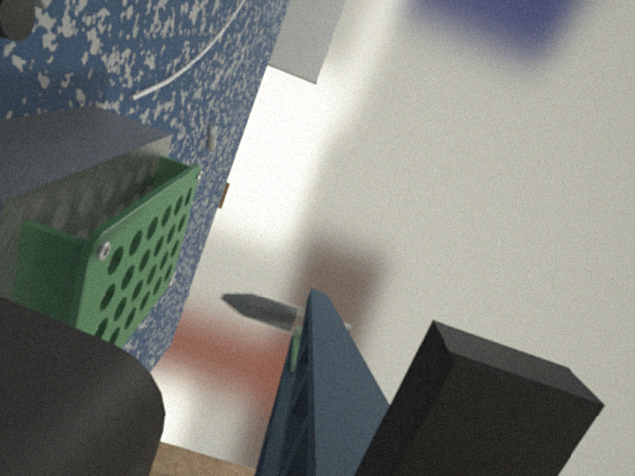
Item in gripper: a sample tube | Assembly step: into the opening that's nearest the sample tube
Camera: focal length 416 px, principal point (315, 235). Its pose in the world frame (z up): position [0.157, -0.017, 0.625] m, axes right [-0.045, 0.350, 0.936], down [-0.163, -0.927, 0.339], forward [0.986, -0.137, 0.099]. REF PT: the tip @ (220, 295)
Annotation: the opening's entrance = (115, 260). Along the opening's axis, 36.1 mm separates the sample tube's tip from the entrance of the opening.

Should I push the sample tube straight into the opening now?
Yes. It's lined up and straight, so push it straight in.
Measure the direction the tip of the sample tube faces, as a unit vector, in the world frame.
[0.00, 0.00, -1.00]
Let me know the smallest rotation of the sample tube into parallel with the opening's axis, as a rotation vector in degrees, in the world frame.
[0, 0, 0]
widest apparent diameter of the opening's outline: 32 px
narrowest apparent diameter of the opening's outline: 10 px
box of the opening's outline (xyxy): [107, 245, 123, 275]
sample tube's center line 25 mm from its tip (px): (290, 319)
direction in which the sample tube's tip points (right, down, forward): [-0.94, -0.34, -0.10]
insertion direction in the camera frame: [-0.94, -0.34, -0.10]
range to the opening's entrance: 15.2 cm
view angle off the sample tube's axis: 86°
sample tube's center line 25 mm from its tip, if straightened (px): (290, 319)
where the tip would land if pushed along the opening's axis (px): (116, 260)
